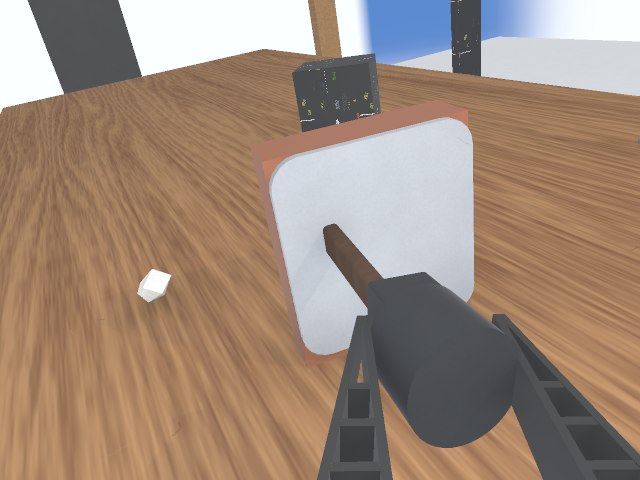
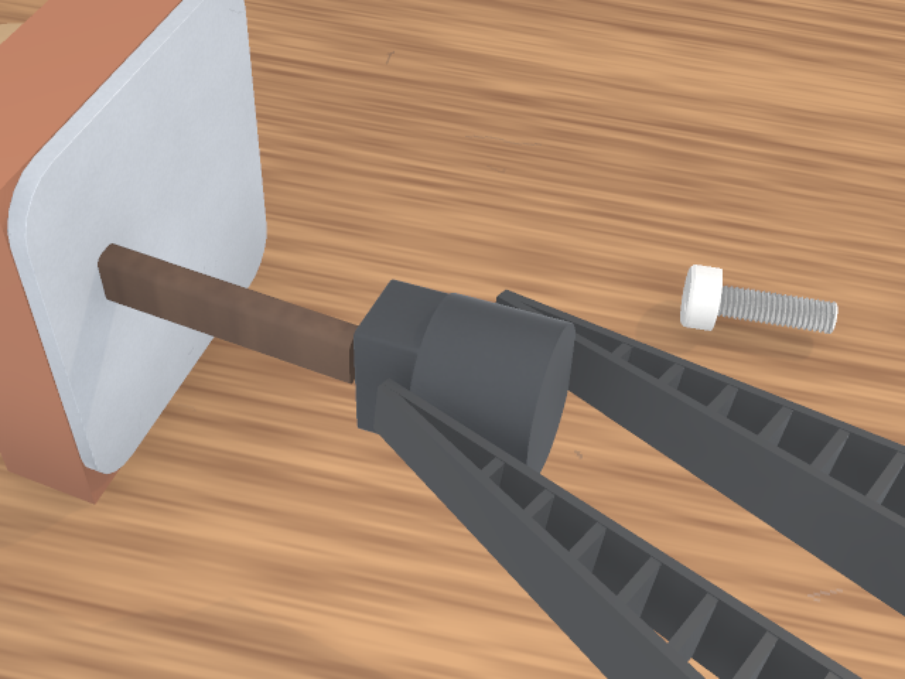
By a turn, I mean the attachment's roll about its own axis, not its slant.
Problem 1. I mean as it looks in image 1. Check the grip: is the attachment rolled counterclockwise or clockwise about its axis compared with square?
counterclockwise
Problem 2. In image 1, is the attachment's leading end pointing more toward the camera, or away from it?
away
